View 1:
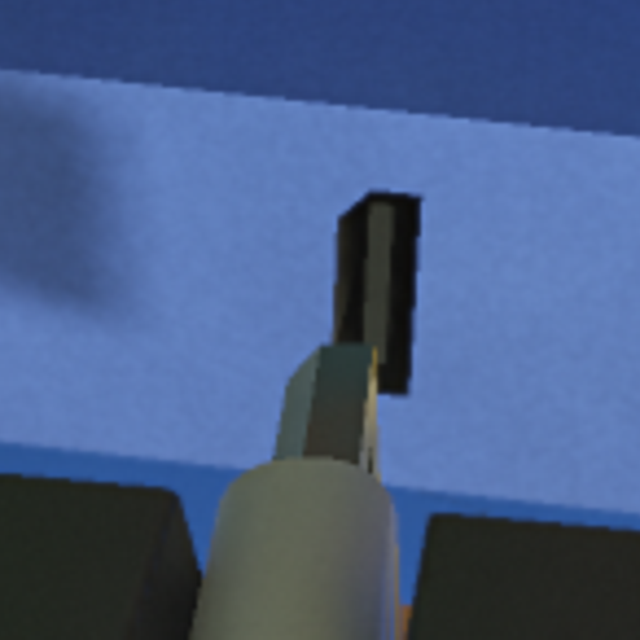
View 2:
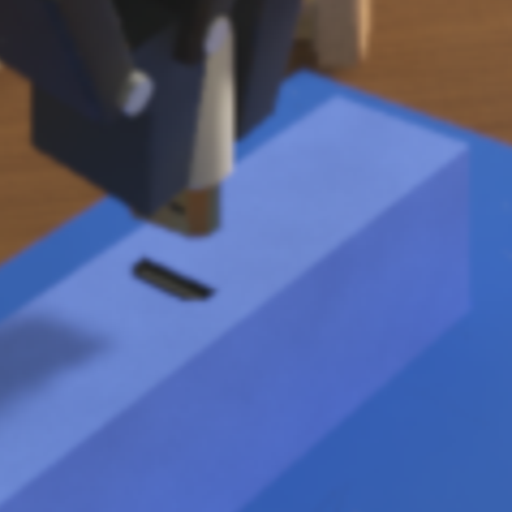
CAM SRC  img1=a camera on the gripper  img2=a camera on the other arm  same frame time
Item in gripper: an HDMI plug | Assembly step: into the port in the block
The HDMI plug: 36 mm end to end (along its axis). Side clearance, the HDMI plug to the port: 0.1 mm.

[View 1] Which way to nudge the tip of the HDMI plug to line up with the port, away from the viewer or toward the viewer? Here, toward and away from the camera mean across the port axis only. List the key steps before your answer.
View 1: tip at [336, 450], port at [374, 294]
View 2: tip at [170, 222], port at [169, 281]
Let g be the gap along the axis, d the offset away from view 1's camera, and s the offset to the right in view 1
s ≈ 0.1 mm
In view 1 it looks 7.7 mm out along the axis: 0.66 g + 0.75 d = 7.7
In view 2 it looks 7.9 mm out along the axis: 0.81 g - 0.48 d + 0.33 s = 7.9
Solving: g = 10.4 mm, d = 1.1 mm
=> Toward
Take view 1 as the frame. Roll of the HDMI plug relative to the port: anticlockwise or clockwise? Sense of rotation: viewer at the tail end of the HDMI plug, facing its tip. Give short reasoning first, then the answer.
Across its tip, its midline runs from [293, 451] to [379, 449]
Matched to the port, that would run from [293, 448] to [379, 452]
So it's rolled about 5° anticlockwise
=> Anticlockwise
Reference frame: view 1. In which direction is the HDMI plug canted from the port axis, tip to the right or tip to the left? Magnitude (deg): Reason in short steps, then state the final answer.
Tip at [336, 450]
10 mm back along its center line: [312, 620]
If it were straight, that would be at [292, 619]
The difference has a component of 19.2 px to the right
At about 21.5 px/mm, that's 19.2 / 21.5 = 0.9 mm
Its tail end leans asin(0.9 / 10) = 5° that way, so its tip points to the left
=> 5 degrees left
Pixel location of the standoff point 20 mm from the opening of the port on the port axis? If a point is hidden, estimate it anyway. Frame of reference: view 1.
[296, 595]
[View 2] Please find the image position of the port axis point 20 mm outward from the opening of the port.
[159, 159]
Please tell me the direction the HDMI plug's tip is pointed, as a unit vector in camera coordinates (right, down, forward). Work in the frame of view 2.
[-0.02, 0.93, 0.38]
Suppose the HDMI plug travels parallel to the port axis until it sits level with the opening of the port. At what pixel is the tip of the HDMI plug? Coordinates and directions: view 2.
[175, 284]
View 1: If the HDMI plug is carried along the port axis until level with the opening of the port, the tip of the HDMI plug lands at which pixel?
[373, 309]
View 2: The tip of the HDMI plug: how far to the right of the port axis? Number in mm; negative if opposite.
+0.7
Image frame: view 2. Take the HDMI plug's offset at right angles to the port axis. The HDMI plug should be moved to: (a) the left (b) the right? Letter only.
a
